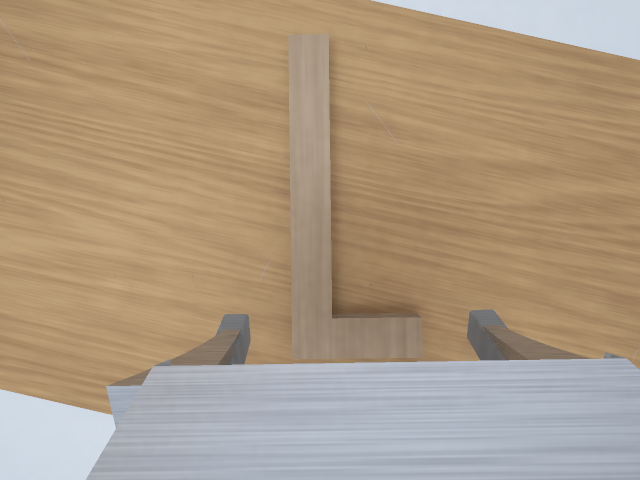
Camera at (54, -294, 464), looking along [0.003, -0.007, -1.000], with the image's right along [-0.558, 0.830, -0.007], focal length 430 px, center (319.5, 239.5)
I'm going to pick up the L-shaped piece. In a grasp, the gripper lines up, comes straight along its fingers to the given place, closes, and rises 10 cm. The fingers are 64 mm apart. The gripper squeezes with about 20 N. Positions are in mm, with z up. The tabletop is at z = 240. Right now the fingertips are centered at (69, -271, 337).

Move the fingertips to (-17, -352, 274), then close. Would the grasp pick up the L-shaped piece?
No

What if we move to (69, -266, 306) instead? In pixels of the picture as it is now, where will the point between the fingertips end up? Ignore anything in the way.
(363, 317)

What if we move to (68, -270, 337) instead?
(362, 327)

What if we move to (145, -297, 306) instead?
(176, 441)

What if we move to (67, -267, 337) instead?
(373, 329)

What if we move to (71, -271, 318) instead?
(350, 320)

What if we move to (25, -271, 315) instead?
(423, 208)

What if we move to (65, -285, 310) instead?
(326, 281)

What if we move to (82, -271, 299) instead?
(331, 335)
